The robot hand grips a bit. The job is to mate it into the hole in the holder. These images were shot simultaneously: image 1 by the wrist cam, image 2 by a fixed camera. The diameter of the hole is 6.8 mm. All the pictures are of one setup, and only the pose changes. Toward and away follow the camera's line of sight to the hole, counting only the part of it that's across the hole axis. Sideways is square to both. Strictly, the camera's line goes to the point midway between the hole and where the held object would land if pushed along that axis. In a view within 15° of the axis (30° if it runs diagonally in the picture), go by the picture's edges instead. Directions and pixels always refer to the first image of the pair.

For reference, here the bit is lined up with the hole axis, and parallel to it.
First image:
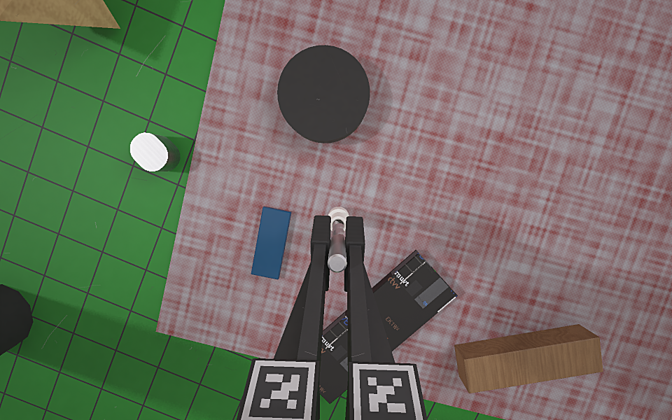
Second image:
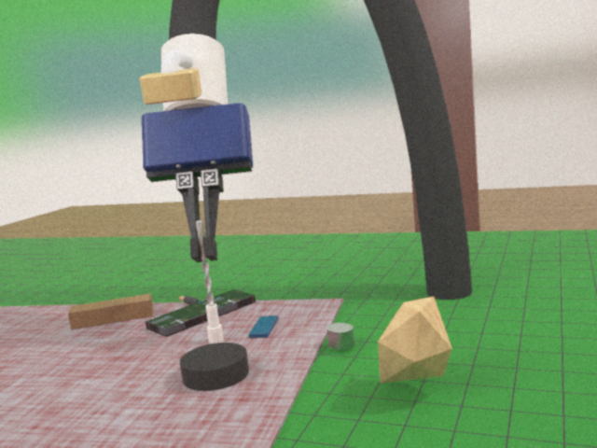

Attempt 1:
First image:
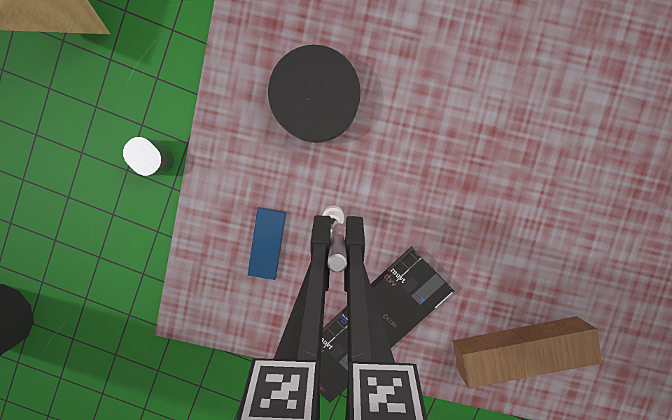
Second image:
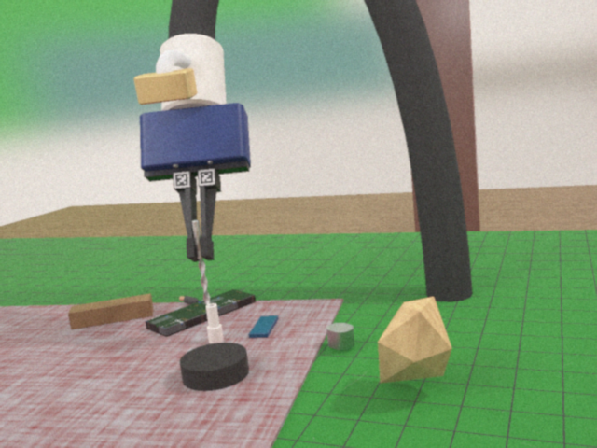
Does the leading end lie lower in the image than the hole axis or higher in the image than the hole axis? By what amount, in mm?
0.8 mm lower
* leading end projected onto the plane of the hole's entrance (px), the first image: (338, 225)

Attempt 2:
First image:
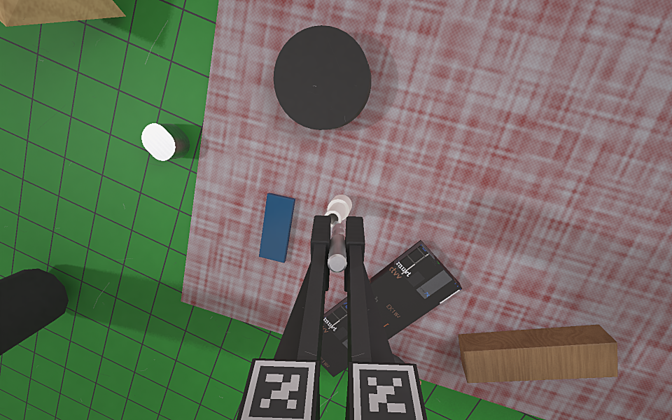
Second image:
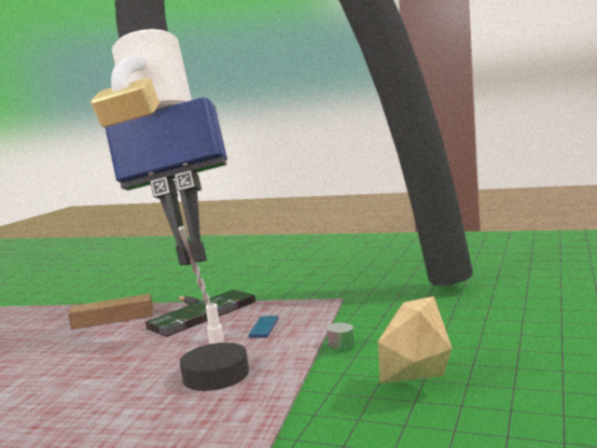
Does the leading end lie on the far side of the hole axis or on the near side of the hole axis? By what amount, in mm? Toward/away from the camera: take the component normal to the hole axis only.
1.3 mm to the far side
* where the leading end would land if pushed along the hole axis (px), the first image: (338, 225)

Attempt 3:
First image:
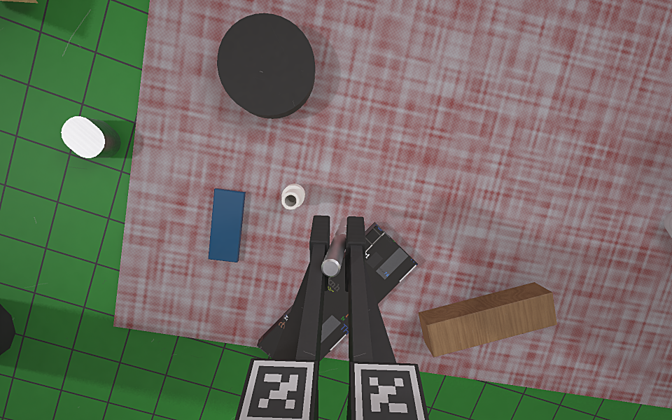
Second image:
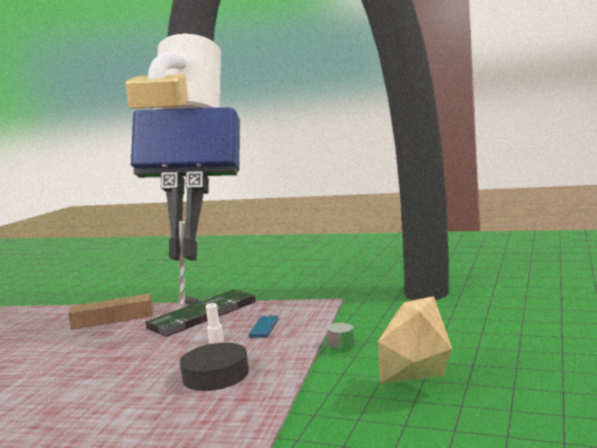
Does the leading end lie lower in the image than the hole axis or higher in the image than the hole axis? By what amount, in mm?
12.6 mm lower
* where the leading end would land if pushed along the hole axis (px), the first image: (346, 221)

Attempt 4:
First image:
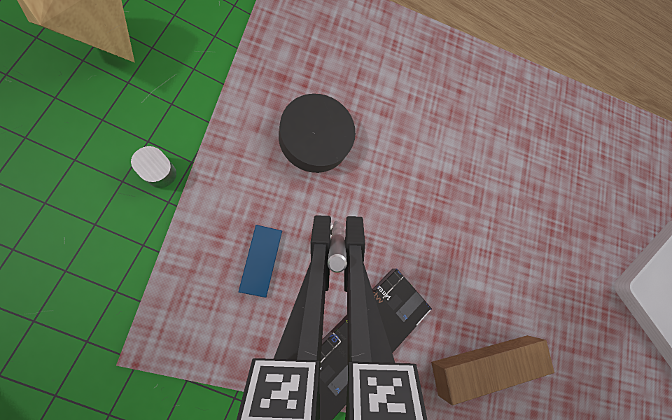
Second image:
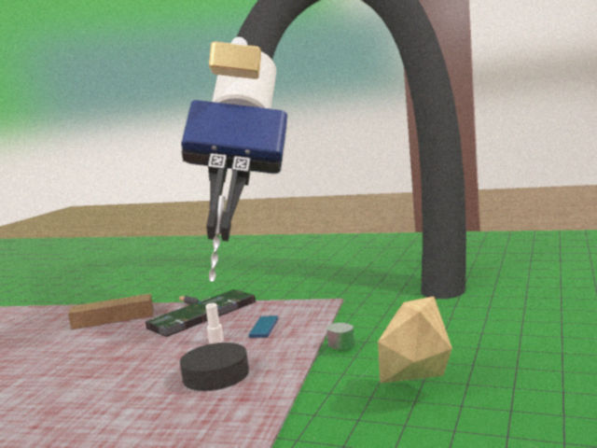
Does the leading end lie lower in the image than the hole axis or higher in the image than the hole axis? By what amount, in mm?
1.0 mm higher
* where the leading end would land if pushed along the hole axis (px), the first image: (329, 230)

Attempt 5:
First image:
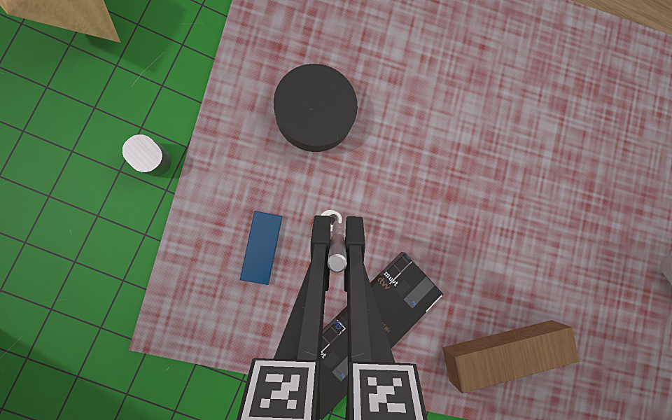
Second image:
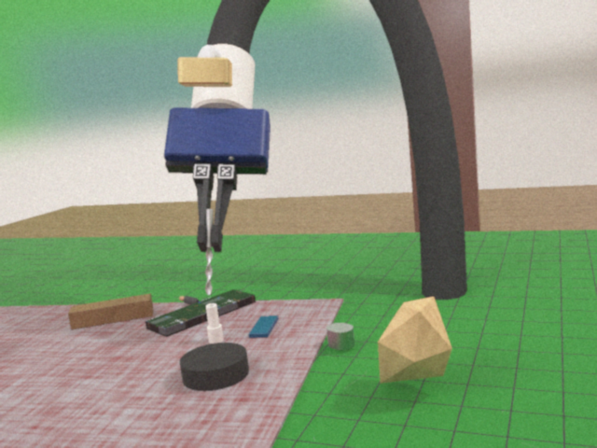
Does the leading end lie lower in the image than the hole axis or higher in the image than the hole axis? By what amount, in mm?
3.8 mm lower
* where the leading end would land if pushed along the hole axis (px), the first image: (336, 225)
